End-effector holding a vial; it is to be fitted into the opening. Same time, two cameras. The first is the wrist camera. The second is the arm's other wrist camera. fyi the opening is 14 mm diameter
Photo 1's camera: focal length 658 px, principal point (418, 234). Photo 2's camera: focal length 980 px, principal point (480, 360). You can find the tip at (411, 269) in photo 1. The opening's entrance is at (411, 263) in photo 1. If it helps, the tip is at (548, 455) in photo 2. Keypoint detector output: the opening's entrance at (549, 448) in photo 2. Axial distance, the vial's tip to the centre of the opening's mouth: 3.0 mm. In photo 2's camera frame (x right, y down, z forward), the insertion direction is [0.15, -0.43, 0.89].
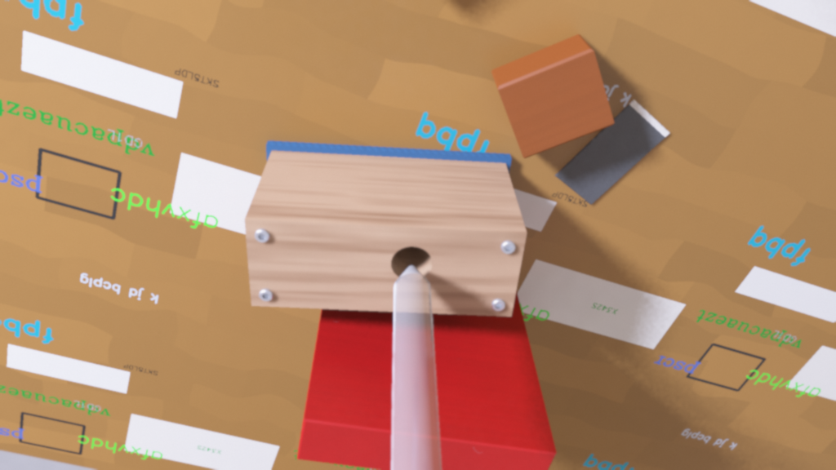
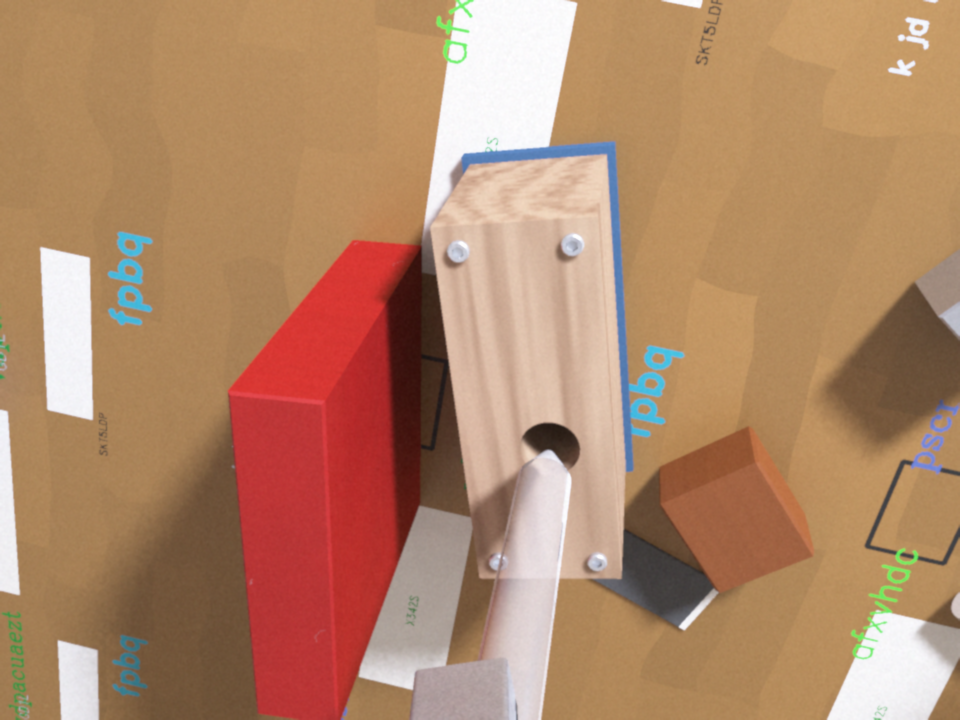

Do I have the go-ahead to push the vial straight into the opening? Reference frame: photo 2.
Yes. It's lined up and straight, so slide it straight in.
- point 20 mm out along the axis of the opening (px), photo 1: (412, 300)
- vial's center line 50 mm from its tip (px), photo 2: (523, 597)
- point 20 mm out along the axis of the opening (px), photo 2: (541, 497)
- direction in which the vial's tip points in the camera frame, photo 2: [0.15, -0.43, 0.89]
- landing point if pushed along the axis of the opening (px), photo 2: (549, 448)
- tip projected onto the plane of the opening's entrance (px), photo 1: (411, 264)
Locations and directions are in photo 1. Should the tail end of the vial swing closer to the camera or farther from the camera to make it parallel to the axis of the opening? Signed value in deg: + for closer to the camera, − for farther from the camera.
0.0
